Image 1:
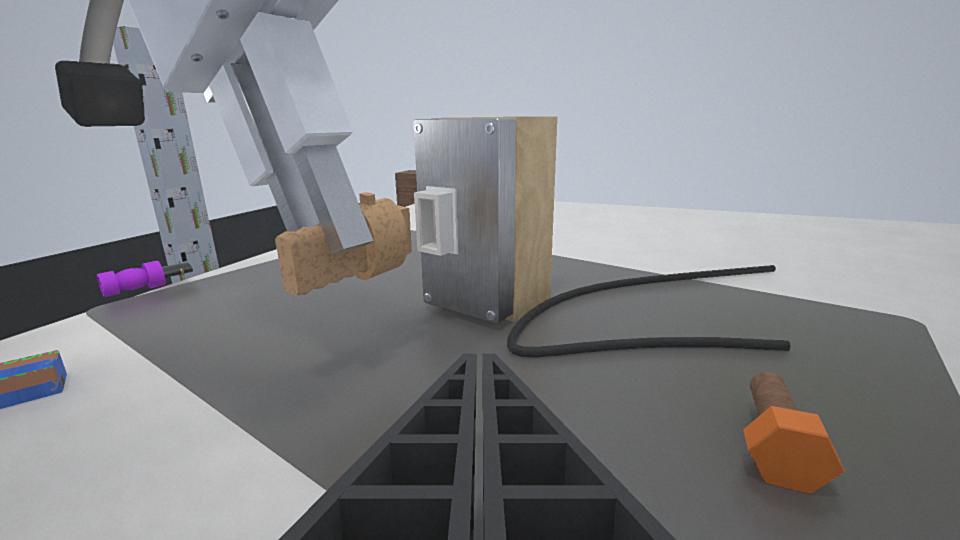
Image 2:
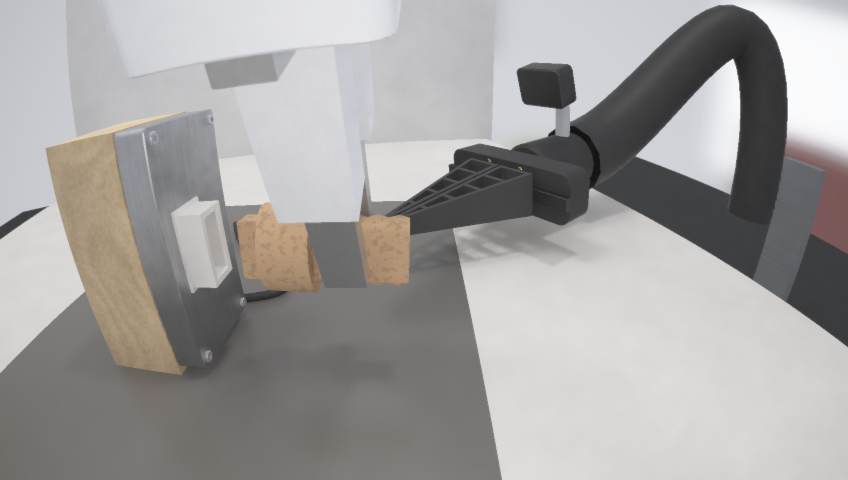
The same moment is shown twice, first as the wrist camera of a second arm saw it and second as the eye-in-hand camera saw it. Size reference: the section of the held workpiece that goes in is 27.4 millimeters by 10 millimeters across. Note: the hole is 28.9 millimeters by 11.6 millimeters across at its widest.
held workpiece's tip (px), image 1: [404, 228]
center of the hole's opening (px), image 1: [427, 224]
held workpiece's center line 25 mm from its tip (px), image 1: [371, 239]
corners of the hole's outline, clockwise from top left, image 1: [419, 199], [433, 201], [435, 248], [421, 245]
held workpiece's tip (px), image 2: [244, 246]
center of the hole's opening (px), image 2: [217, 243]
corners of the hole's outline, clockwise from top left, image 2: [205, 219], [216, 210], [227, 265], [218, 276]
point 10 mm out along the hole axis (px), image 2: [235, 243]
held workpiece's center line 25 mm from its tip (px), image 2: [295, 247]
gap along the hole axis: 16.1 mm
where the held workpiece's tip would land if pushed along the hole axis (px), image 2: [214, 246]
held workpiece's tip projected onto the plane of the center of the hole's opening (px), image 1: [423, 223]
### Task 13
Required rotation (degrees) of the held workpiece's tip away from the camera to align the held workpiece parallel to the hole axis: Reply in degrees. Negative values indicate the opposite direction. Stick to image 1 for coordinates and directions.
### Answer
+1
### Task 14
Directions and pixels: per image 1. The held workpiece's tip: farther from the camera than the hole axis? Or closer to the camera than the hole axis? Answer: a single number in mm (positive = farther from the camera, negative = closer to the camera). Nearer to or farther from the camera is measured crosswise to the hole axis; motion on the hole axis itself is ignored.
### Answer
+3.0
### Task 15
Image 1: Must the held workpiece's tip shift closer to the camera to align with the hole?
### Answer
yes
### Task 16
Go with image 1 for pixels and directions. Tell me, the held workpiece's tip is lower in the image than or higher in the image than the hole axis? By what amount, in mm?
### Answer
0.8 mm higher
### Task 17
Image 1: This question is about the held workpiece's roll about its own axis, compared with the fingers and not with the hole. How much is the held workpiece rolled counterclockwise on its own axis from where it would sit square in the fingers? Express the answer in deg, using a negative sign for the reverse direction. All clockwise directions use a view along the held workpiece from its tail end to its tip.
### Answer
-28
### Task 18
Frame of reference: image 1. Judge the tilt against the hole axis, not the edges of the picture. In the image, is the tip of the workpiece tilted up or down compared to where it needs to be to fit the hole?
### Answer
up
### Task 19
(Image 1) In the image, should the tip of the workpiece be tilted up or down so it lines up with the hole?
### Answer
down
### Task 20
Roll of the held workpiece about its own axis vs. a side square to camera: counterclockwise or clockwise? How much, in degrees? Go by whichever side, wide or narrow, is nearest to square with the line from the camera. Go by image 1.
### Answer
22° clockwise
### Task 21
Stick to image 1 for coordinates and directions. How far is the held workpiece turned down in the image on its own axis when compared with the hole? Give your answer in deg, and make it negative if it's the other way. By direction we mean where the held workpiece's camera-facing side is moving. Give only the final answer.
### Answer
+3
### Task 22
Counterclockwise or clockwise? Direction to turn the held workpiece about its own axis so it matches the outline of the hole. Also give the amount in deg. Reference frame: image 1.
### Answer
3° counterclockwise
